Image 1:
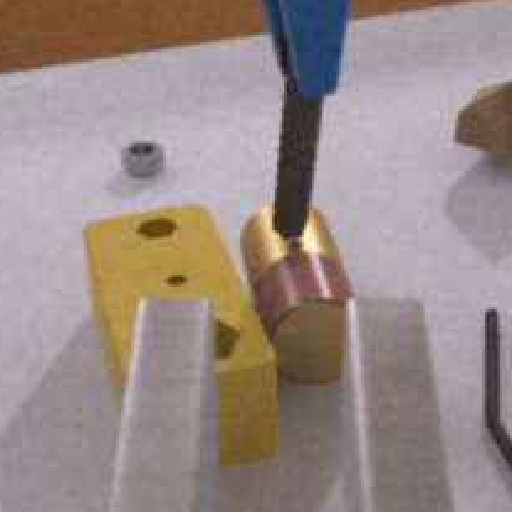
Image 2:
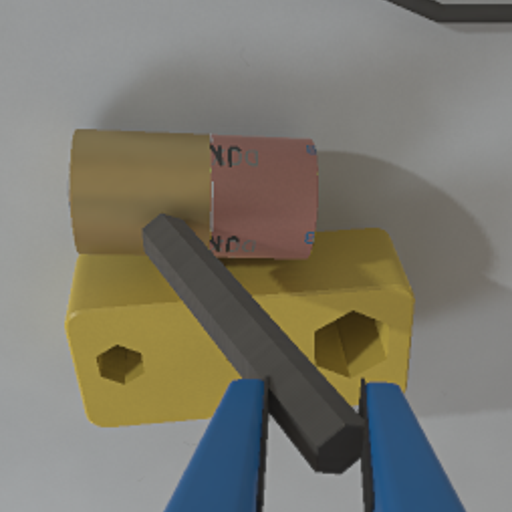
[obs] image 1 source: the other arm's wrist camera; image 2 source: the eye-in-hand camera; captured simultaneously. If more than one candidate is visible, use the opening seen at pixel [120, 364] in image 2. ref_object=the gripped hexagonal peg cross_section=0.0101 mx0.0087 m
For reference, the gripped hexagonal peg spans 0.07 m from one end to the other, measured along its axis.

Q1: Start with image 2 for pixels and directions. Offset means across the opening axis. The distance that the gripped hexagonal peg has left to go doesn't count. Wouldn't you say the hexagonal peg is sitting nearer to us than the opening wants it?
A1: Yes
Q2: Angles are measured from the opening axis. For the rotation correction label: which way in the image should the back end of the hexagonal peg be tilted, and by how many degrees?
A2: Left, 22°
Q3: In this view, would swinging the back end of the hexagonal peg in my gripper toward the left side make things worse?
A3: No
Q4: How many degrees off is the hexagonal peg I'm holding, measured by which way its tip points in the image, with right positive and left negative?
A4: -22°
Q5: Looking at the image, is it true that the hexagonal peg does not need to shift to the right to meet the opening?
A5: Yes
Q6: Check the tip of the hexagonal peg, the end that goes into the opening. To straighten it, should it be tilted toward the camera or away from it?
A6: Toward the camera
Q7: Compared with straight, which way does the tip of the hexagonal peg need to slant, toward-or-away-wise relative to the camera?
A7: Toward the camera
